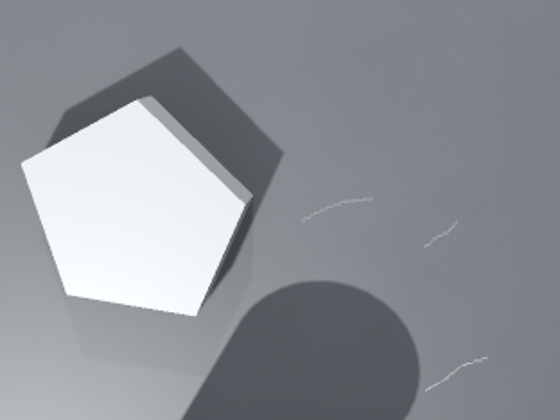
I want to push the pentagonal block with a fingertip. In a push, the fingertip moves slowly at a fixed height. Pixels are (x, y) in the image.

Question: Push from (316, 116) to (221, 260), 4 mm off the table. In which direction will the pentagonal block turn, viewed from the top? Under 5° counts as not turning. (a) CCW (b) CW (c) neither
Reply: b
